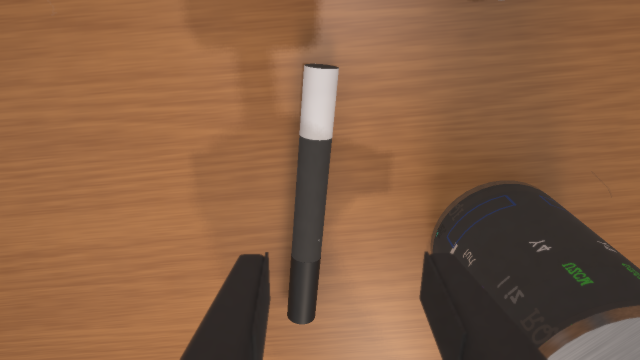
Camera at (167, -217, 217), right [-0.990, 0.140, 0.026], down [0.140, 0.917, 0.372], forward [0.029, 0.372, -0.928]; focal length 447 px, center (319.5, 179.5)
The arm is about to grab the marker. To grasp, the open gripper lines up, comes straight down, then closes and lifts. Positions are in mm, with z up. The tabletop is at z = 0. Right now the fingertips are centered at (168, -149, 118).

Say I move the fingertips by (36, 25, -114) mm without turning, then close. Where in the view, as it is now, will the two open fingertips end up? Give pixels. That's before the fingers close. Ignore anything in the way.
(226, 200) and (303, 199)

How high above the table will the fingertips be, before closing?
5 mm

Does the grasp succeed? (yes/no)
no
